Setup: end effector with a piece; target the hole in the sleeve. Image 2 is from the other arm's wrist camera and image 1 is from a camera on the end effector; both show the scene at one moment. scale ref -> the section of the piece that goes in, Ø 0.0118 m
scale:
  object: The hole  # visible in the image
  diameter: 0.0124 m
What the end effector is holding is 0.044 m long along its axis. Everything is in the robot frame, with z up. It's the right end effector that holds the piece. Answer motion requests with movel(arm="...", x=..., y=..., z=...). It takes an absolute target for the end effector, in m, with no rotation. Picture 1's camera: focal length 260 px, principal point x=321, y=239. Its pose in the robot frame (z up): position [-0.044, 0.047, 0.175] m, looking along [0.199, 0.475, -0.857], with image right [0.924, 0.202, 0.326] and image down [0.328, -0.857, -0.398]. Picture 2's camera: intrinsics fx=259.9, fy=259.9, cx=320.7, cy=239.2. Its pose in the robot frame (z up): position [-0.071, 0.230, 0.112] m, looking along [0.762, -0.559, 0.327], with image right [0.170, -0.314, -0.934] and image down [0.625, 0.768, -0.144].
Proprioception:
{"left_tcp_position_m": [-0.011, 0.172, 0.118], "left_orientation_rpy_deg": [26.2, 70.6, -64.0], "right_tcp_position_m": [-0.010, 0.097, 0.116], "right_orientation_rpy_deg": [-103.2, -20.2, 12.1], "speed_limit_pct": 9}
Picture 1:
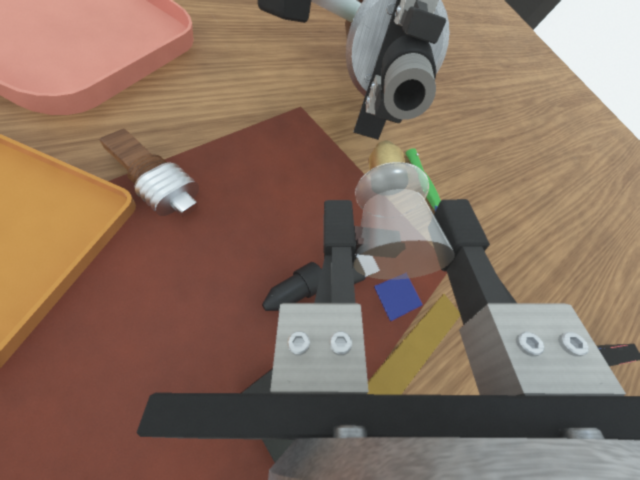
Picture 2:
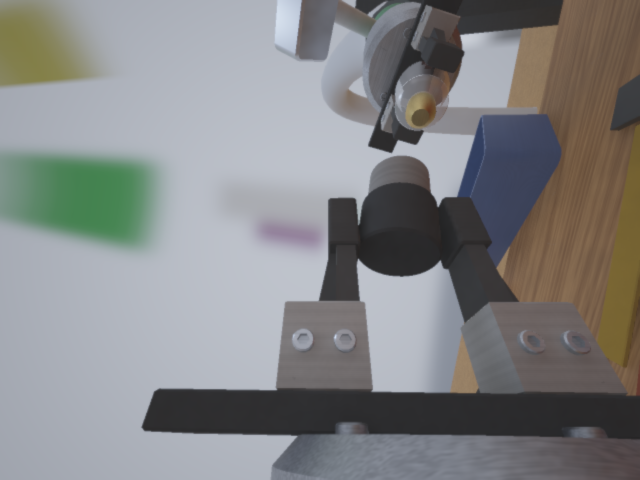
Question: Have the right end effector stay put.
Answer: movel(arm="right", x=-0.010, y=0.097, z=0.116)
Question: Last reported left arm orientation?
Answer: [26.2, 70.6, -64.0]
